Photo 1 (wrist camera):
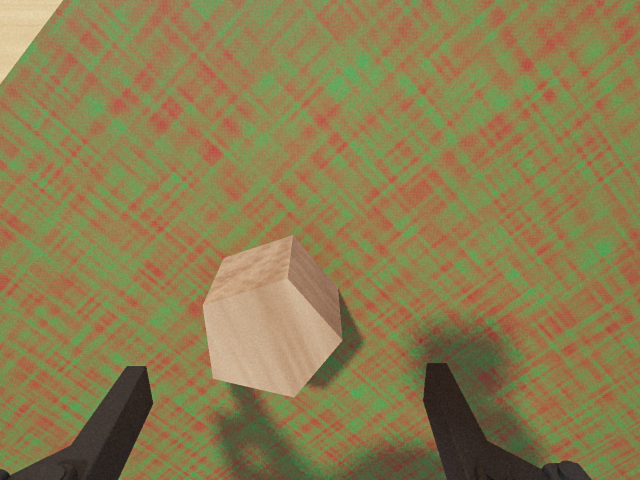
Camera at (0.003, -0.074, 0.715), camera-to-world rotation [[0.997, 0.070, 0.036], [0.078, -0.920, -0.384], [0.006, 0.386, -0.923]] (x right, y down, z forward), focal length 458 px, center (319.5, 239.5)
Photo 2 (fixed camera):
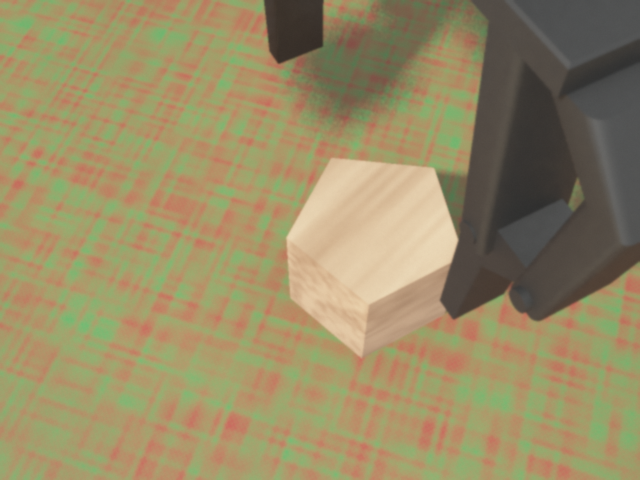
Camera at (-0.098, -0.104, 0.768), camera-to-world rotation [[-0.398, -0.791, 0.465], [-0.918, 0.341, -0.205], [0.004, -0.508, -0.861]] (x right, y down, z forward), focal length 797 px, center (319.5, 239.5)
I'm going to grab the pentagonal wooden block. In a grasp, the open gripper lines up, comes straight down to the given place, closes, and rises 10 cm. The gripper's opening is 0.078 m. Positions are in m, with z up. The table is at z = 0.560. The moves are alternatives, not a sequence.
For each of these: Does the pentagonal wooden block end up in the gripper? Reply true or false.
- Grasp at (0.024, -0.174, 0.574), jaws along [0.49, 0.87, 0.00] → false
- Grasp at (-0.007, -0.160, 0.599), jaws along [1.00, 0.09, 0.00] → false
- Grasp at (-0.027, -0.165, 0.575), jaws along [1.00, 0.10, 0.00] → false
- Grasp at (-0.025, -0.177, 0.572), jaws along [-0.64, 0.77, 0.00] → false
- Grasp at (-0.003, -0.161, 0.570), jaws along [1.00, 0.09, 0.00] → true
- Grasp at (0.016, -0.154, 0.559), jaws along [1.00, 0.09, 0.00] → false
